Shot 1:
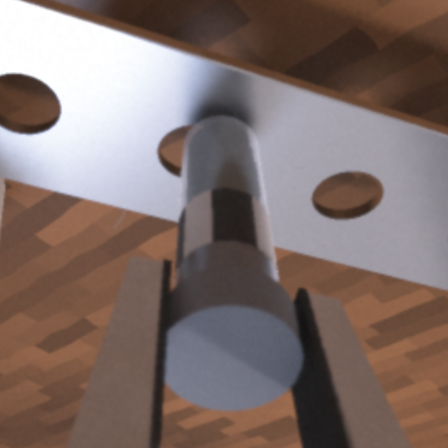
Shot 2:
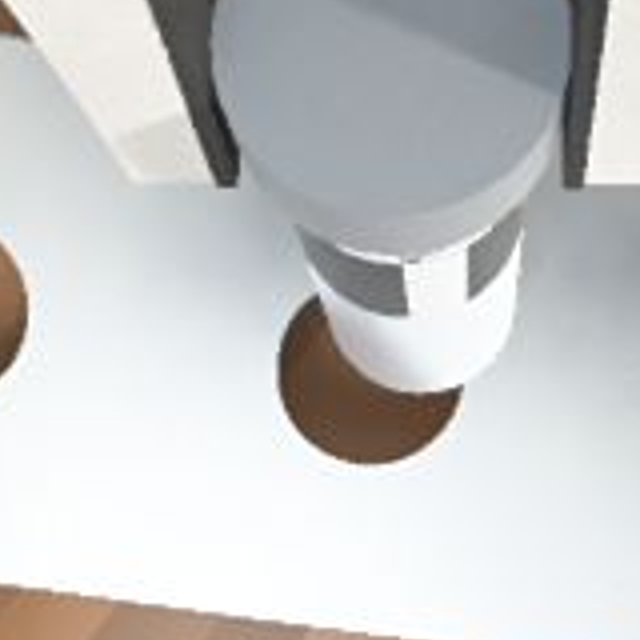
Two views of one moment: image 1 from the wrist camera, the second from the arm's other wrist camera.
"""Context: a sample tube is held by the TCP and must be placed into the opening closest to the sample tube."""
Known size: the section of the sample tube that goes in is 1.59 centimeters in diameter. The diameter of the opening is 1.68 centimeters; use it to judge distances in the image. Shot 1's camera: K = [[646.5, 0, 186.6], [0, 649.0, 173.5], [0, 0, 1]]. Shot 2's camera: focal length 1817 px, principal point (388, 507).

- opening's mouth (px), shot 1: (194, 153)
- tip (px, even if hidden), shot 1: (220, 147)
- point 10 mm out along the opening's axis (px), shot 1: (194, 185)
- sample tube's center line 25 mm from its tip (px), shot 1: (223, 212)
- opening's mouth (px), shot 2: (370, 371)
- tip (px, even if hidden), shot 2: (420, 303)
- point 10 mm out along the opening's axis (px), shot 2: (371, 379)
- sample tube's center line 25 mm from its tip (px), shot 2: (411, 224)
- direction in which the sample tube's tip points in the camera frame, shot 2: [0.04, 0.12, 0.99]
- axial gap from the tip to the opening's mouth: 3.5 mm
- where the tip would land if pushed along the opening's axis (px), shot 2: (419, 302)
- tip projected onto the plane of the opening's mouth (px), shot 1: (219, 136)
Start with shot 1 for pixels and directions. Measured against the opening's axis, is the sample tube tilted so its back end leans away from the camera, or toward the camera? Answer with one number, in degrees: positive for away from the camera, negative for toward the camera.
-15
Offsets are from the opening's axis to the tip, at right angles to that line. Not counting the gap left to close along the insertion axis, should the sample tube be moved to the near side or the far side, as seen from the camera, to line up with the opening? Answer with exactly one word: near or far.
far
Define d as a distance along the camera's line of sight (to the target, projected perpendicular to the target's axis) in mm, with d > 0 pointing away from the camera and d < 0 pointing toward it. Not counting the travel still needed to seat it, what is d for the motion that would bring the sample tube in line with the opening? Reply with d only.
4.9
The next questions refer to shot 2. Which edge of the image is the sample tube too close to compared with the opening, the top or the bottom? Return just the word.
top
